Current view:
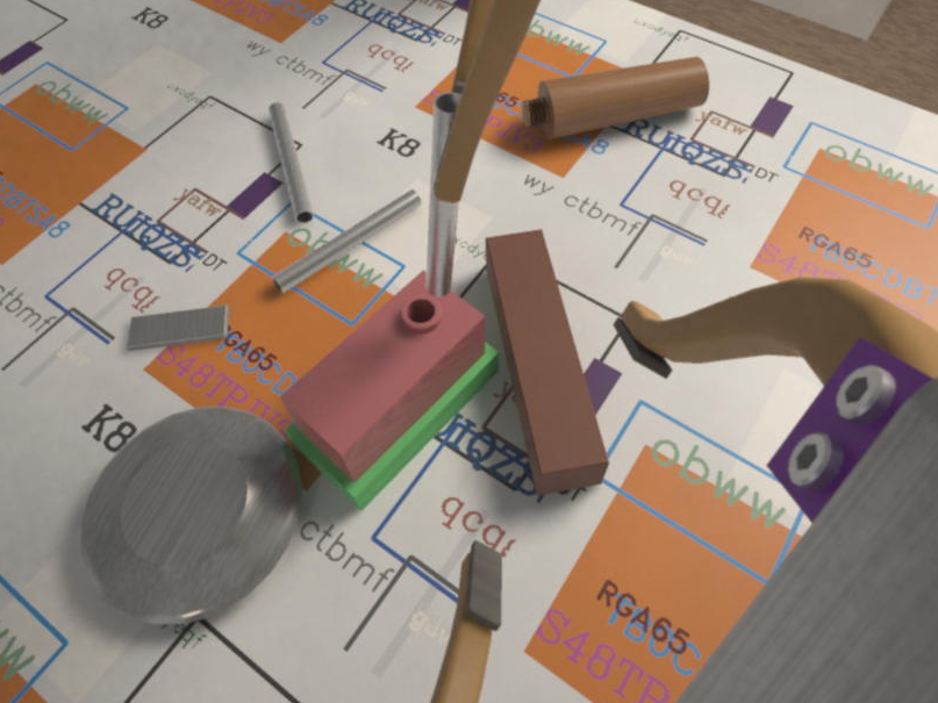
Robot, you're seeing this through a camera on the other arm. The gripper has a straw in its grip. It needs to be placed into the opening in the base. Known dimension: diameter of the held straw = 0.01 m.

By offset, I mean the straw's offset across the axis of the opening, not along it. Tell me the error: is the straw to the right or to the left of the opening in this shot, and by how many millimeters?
To the right, 8 millimeters
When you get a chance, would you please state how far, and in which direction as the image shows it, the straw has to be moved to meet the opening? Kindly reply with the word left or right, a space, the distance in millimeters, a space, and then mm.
left 8 mm
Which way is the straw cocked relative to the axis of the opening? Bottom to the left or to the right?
Left
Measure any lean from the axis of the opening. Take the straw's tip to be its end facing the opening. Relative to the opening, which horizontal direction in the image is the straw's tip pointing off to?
Left
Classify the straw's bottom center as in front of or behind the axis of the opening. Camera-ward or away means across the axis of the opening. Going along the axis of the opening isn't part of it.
In front
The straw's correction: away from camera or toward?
Away from the camera.
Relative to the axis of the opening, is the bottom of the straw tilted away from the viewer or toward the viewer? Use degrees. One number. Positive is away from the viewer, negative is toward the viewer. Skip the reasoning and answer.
-2
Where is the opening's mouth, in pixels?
(421, 310)
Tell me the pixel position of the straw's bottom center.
(438, 286)
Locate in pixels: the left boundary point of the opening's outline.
(406, 312)
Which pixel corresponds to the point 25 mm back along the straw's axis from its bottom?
(441, 245)
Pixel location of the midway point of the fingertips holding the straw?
(446, 178)
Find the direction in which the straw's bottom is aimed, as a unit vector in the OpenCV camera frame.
[-0.08, 0.59, 0.81]
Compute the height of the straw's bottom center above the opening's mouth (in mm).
18 mm
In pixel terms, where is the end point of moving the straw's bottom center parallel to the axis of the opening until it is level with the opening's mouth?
(441, 311)
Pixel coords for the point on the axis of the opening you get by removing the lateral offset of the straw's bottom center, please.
(417, 286)
